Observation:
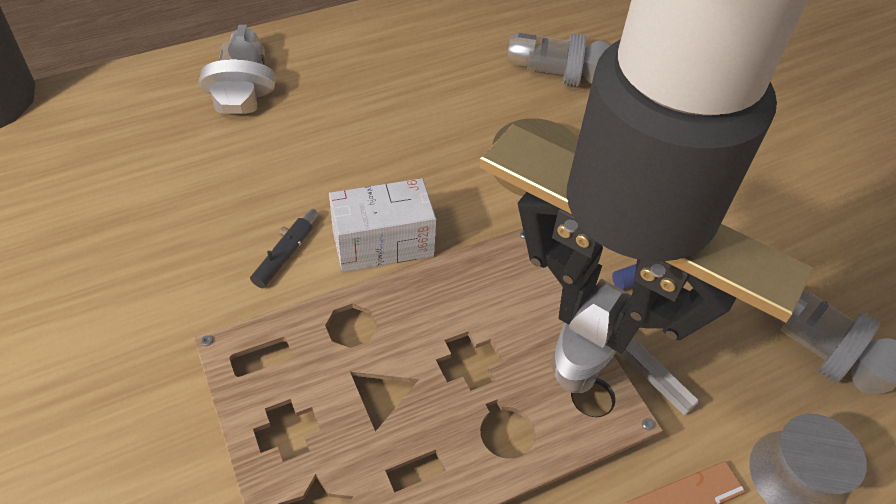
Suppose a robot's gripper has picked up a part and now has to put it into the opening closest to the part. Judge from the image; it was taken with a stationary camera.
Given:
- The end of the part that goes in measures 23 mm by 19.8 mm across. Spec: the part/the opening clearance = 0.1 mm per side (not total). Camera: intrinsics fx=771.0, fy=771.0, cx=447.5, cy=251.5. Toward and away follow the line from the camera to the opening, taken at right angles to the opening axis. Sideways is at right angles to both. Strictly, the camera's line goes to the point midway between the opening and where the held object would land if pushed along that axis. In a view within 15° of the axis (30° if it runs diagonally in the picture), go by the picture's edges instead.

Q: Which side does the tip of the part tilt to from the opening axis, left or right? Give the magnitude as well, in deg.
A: Left, 1.1 deg

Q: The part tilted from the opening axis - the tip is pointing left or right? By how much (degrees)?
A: Left, 1.1 deg

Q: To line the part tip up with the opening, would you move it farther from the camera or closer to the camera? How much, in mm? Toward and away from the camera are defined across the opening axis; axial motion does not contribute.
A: Closer, 4.2 mm
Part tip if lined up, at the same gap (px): (593, 396)
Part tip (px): (573, 379)
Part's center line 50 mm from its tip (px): (595, 328)
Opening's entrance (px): (593, 396)
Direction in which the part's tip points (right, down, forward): [-0.06, 0.59, 0.81]

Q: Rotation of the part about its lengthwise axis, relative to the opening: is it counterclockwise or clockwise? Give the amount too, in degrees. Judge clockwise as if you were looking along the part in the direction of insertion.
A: Counterclockwise, 31.5 deg

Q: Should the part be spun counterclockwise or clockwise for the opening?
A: Clockwise
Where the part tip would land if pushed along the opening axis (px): (573, 379)

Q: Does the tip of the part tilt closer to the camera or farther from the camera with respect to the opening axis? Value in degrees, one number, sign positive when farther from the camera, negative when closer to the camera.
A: +0.9
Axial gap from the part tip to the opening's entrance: 0.3 mm
